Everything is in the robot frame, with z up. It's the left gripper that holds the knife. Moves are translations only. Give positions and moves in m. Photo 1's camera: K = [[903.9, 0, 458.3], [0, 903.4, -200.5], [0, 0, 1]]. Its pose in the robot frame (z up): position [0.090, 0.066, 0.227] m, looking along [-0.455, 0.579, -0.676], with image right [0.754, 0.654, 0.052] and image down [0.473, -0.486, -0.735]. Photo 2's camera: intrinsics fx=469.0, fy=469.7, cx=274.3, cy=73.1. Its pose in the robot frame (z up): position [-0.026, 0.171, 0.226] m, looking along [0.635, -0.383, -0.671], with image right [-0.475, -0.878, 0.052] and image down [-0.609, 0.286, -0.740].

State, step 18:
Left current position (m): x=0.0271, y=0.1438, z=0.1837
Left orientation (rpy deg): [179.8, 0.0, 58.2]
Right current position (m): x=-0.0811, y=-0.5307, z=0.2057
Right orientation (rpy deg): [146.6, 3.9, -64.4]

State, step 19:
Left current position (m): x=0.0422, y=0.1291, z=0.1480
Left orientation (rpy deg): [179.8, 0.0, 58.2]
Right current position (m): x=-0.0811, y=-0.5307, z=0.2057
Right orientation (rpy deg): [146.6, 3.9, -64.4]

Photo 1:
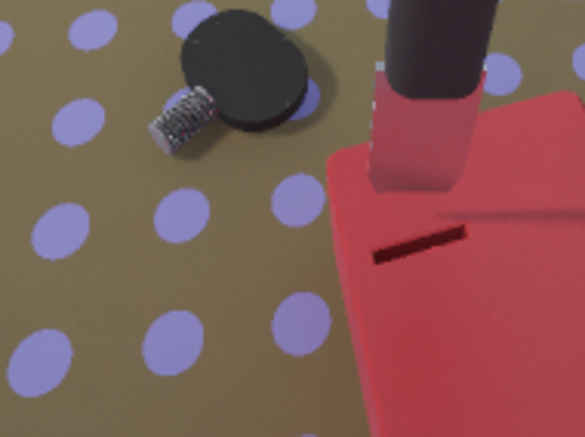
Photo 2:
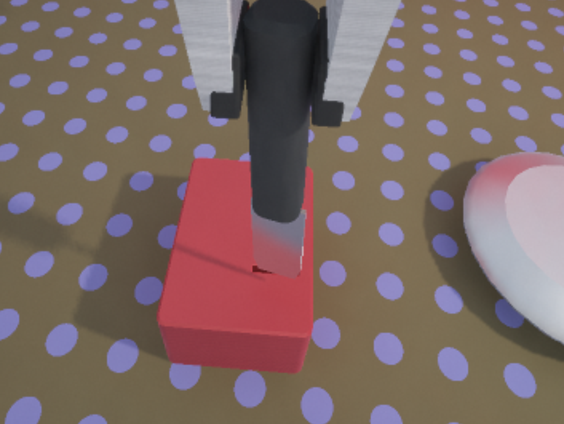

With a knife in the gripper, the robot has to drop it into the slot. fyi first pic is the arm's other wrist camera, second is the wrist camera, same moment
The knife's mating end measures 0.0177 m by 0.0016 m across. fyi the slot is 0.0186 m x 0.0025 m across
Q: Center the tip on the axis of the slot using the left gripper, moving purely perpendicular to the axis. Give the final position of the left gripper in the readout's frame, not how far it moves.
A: x=0.0475, y=0.1261, z=0.1480
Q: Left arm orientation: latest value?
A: [179.8, 0.0, 58.2]
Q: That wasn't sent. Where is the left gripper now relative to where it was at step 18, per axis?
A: x=0.0151, y=-0.0147, z=-0.0357
